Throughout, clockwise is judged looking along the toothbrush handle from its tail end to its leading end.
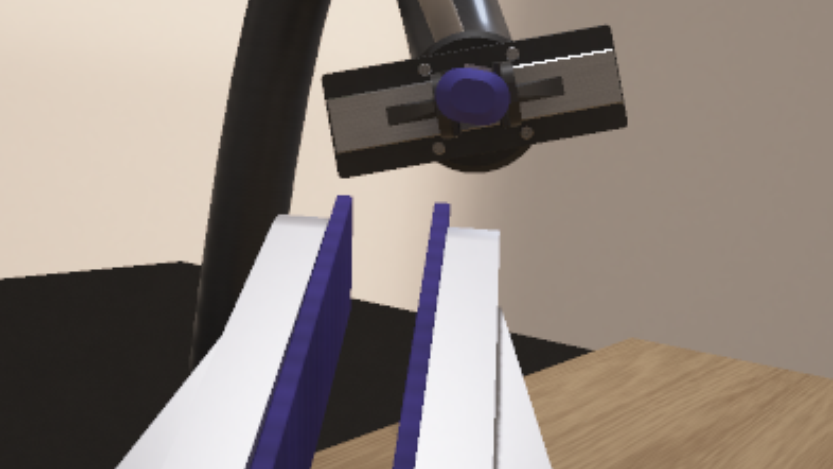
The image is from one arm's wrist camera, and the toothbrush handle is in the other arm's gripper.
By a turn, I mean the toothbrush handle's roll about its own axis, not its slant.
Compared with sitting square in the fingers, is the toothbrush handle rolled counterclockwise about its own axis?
yes
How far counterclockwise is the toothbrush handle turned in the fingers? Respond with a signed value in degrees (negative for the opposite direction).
20
